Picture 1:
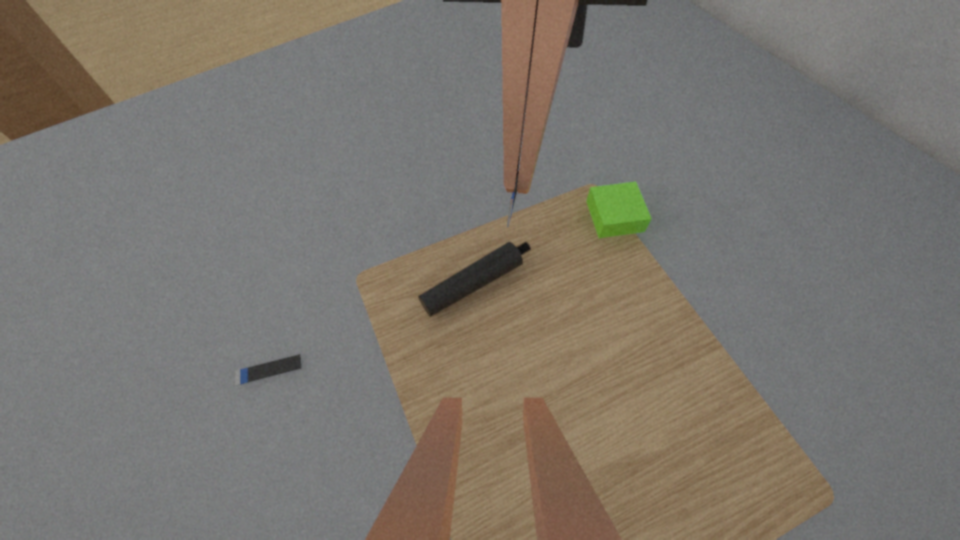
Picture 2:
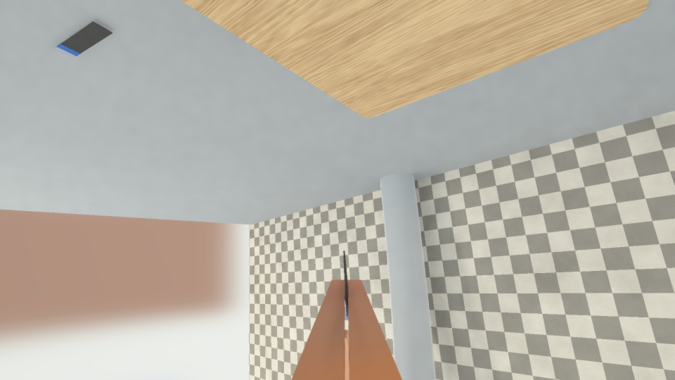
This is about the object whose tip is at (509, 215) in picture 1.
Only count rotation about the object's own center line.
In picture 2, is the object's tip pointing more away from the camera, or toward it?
away
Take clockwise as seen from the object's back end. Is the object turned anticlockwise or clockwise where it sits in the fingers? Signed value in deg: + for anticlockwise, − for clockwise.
+5
